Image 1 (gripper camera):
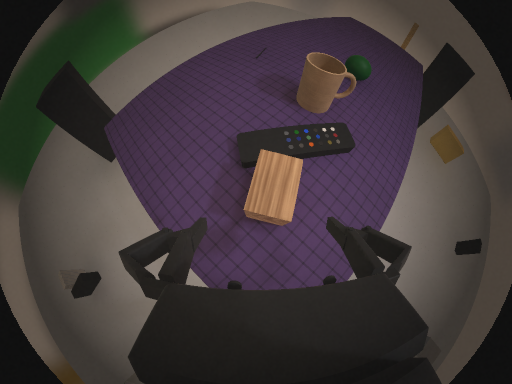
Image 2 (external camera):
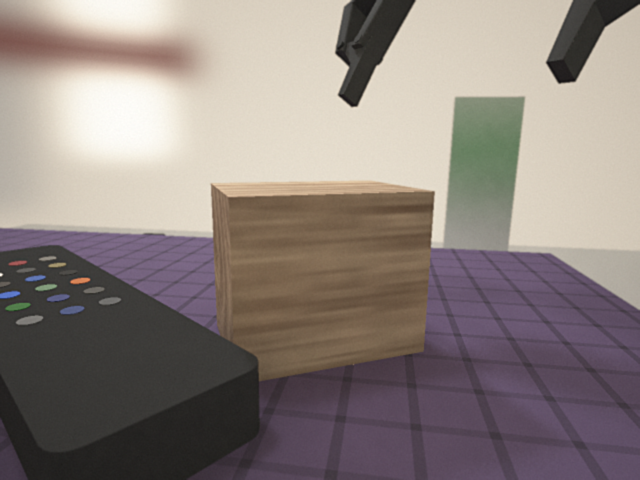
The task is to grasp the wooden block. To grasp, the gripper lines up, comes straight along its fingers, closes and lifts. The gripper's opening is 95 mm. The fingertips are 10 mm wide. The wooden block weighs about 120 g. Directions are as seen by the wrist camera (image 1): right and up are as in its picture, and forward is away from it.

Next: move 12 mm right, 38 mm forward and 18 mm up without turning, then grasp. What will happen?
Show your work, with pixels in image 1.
Open fingertips: [229, 198] and [322, 198]
Their height above the table: 64 mm
Way in: clear.
Between the pads: nothing. They close 2 mm short of it.
Answer: The fingers miss it, and close on air.
